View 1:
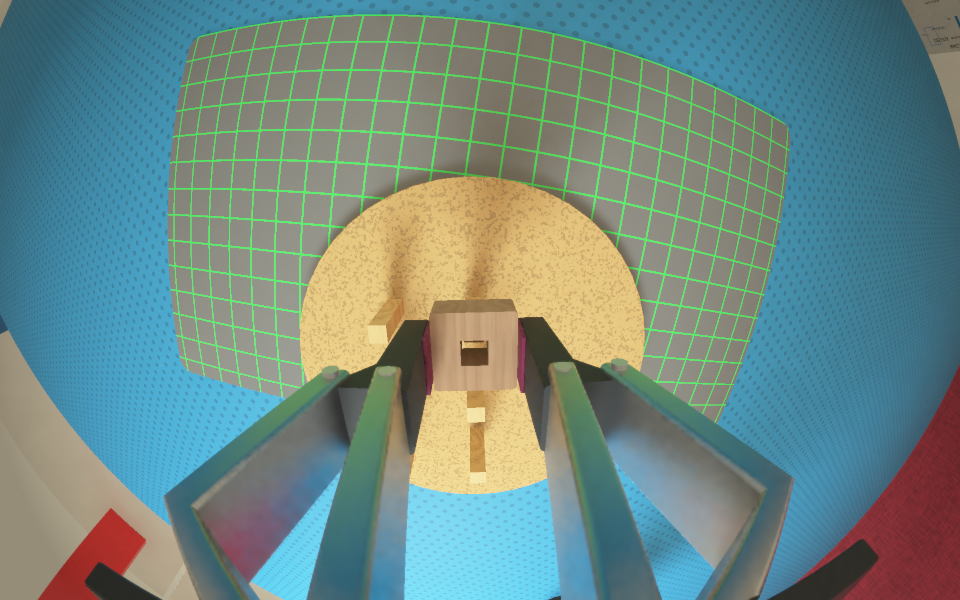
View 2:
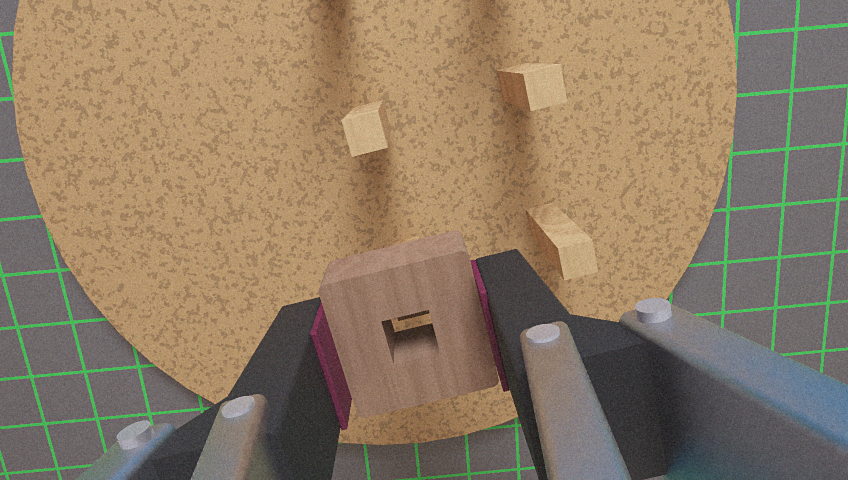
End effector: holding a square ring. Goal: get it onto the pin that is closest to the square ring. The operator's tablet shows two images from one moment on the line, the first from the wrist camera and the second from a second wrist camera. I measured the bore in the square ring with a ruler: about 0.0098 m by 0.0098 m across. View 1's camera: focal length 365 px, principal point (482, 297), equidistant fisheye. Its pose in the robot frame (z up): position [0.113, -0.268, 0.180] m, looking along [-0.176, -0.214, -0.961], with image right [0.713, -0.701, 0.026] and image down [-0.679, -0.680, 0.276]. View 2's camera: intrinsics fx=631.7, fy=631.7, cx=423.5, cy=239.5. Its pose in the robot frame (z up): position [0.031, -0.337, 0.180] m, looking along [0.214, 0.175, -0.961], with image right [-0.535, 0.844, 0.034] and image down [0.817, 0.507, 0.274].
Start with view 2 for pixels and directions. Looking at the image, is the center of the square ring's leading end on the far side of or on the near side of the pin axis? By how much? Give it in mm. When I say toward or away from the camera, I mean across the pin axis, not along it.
0.1 mm to the far side
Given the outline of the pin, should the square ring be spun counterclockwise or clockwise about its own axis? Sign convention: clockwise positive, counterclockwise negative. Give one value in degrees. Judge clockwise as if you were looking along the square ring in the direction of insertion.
0
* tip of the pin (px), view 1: (473, 333)
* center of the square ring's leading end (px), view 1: (474, 336)
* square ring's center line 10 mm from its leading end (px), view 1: (474, 346)
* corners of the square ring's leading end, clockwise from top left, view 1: (433, 300), (513, 298), (512, 369), (437, 371)
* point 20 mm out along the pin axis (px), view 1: (474, 354)
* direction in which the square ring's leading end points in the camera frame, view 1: [-0.03, -0.28, 0.96]
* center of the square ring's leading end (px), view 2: (410, 307)
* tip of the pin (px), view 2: (410, 301)
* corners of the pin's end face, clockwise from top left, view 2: (389, 289), (423, 281), (431, 313), (398, 321)
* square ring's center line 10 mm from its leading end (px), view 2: (410, 325)
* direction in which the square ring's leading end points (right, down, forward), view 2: [-0.03, -0.28, 0.96]
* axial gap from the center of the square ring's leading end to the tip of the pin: 3.6 mm
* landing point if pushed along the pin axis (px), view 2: (410, 301)
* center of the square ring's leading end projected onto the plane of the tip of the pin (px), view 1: (474, 333)
